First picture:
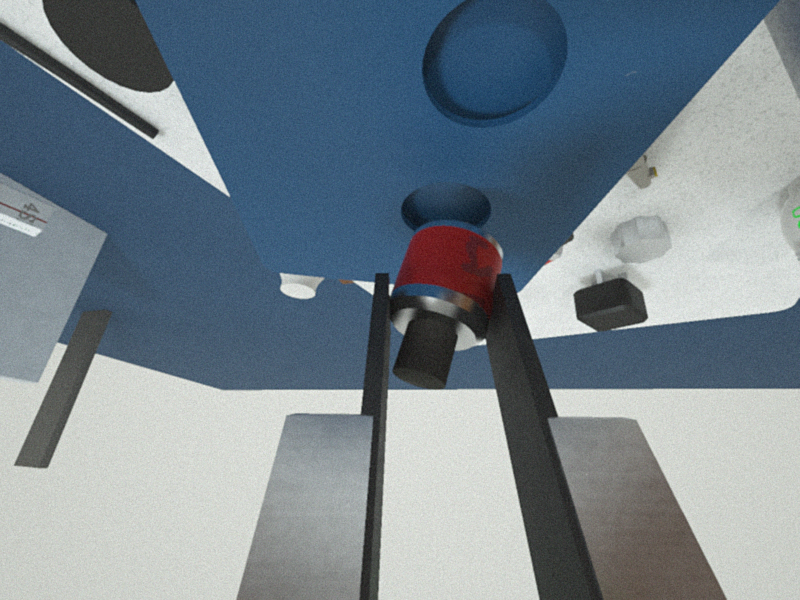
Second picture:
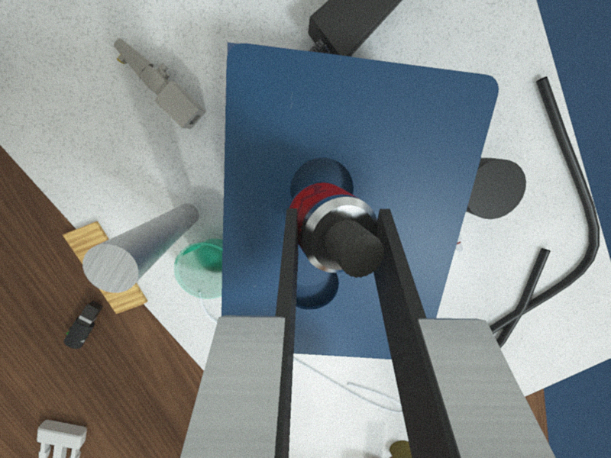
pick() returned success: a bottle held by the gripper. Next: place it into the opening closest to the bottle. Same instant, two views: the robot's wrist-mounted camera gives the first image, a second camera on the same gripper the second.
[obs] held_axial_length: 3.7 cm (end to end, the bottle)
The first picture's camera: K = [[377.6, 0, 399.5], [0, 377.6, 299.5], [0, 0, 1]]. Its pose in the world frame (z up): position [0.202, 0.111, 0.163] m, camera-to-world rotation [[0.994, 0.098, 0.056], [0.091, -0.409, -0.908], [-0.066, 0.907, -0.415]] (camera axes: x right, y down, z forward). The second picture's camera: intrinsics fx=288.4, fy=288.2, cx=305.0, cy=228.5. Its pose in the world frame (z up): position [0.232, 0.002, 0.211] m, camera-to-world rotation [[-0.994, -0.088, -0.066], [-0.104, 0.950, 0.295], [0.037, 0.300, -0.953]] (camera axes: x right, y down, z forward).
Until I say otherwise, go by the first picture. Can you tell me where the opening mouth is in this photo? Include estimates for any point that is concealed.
(445, 213)
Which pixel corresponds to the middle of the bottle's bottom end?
(457, 246)
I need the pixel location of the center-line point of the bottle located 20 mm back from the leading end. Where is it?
(438, 311)
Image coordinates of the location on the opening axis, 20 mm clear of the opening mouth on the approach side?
(444, 273)
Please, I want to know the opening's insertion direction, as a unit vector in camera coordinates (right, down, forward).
[0.07, -0.91, 0.41]
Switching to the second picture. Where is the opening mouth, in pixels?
(322, 190)
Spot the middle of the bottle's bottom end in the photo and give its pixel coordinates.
(317, 213)
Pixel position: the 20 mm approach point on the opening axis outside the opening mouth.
(327, 200)
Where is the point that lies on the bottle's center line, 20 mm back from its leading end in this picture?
(337, 232)
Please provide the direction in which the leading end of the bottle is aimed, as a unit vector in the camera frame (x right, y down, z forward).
[-0.27, -0.35, 0.90]
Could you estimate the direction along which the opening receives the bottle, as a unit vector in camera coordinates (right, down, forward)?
[-0.04, -0.30, 0.95]
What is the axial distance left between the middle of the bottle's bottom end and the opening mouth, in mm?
15.1
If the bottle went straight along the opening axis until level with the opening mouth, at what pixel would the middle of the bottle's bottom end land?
(314, 204)
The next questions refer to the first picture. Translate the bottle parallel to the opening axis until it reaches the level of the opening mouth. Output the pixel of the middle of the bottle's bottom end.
(457, 200)
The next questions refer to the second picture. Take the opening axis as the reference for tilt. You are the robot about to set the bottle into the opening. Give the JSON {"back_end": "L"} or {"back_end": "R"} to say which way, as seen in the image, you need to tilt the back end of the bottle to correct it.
{"back_end": "L"}
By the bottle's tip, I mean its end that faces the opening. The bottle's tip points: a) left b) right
a
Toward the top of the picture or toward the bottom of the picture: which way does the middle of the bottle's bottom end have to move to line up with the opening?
up
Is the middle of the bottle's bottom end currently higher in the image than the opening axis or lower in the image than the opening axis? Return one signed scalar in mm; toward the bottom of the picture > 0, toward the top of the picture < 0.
6.0
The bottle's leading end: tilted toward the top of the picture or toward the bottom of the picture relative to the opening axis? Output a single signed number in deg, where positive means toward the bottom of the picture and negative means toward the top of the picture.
-3
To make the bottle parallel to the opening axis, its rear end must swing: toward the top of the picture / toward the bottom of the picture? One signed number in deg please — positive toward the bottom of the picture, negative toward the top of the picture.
-3
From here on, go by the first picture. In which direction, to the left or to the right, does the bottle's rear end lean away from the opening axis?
left
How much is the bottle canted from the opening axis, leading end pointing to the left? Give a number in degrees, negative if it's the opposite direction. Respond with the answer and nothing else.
-13
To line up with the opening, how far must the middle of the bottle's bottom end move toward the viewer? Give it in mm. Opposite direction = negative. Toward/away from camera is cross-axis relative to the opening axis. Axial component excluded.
-5.6
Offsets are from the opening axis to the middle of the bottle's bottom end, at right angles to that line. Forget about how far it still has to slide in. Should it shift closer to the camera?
No
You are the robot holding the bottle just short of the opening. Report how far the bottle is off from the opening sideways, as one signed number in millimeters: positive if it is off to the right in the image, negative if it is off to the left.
+3.5 mm
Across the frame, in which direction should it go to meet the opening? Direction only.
left
